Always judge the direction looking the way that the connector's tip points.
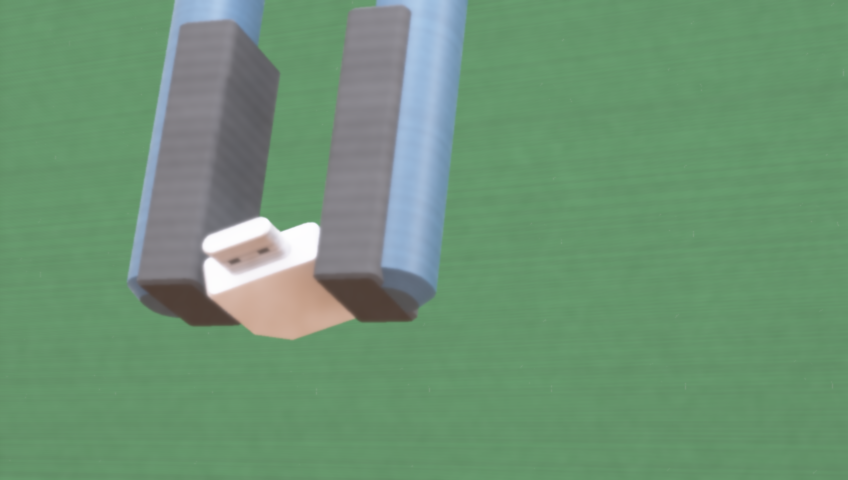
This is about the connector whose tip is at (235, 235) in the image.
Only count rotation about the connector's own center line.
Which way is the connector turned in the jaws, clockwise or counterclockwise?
Clockwise
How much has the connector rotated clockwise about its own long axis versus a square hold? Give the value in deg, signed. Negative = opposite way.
18
